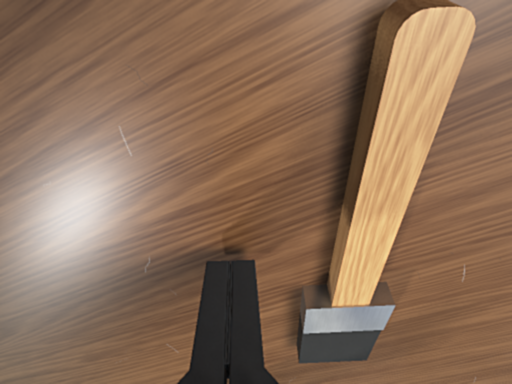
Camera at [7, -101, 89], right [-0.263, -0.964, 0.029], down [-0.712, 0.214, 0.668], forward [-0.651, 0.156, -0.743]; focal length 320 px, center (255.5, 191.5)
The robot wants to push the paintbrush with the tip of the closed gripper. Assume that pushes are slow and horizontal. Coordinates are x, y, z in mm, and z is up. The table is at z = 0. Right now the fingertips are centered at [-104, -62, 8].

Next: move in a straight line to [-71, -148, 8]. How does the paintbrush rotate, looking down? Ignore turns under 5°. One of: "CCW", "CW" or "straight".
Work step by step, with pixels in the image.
The push goes from [231, 270] to [450, 166].
In the image, it goes mostly right.
The center of mass is at [350, 285]. Projected to the push's height, it's at [351, 289].
The push's line passes above the center of mass.
Pushing right, above the center of mass, turns it clockwise.
Answer: CW
